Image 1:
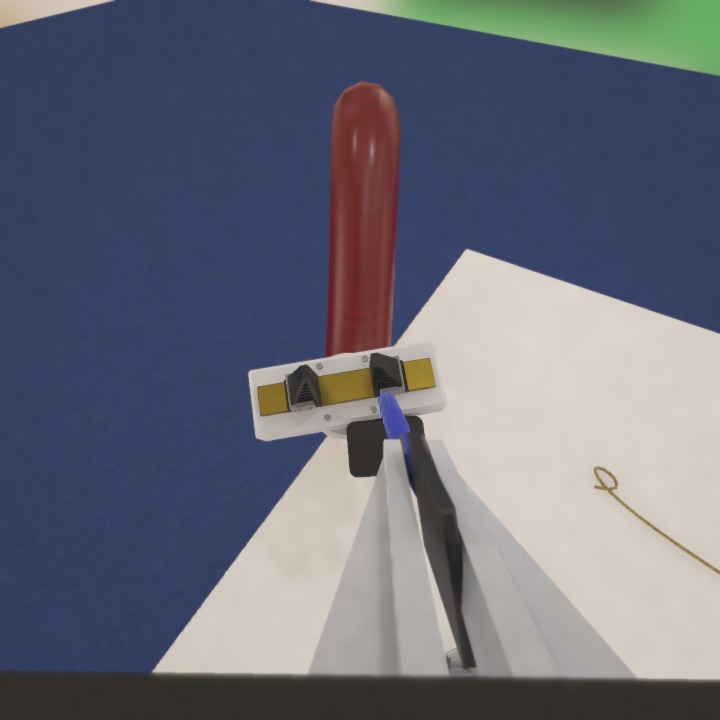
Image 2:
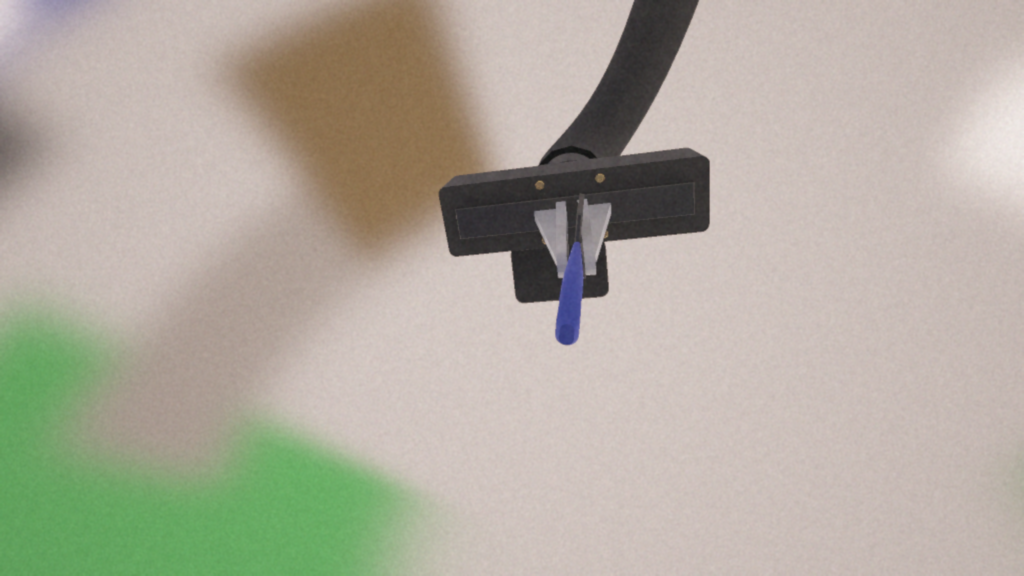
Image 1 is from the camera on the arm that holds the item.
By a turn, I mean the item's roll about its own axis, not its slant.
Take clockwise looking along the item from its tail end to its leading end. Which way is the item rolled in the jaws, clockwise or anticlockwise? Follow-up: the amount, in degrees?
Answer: 10° anticlockwise

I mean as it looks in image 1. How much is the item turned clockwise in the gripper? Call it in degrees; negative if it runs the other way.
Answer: -10
